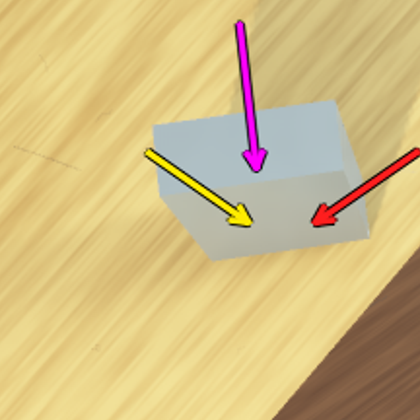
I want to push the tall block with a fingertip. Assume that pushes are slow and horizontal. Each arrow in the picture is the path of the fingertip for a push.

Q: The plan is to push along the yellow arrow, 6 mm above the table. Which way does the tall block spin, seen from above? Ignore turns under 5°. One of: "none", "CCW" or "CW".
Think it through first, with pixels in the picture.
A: The push goes from (148, 152) to (248, 222).
In the picture, it goes mostly right.
The center of mass is at (269, 186). Projected to the push's height, it's at (285, 216).
The push's line passes below the center of mass.
Pushing right, below the center of mass, turns it counterclockwise.
Answer: CCW
